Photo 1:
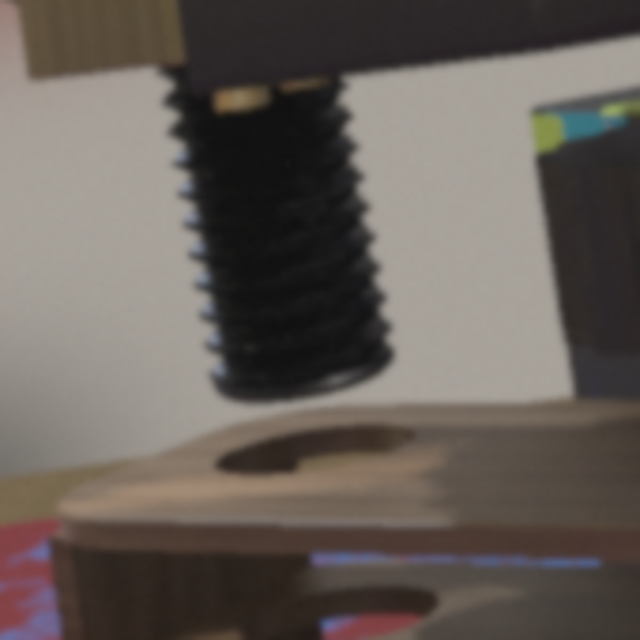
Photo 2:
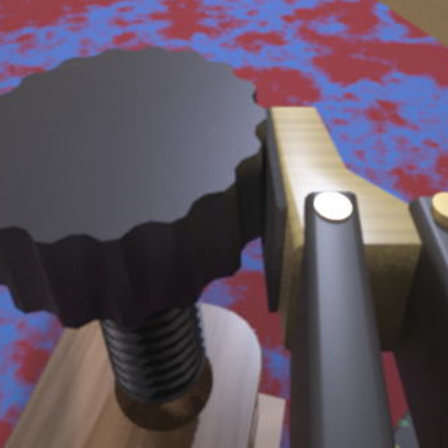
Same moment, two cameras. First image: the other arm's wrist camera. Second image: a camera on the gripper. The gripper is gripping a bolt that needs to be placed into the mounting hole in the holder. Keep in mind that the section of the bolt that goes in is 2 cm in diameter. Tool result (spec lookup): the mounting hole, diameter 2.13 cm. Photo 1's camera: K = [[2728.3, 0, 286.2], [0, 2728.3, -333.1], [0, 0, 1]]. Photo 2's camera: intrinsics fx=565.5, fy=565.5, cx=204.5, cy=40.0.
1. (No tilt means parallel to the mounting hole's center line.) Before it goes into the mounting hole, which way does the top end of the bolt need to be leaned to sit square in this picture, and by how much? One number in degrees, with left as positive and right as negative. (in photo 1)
-2°

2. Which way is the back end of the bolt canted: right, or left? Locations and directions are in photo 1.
It's canted left.

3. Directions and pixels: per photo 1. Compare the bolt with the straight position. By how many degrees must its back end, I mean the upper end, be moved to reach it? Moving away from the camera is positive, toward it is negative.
+5°

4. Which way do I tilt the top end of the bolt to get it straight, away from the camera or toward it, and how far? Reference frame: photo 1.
Away from the camera, 5 degrees

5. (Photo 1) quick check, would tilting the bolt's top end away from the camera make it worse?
no
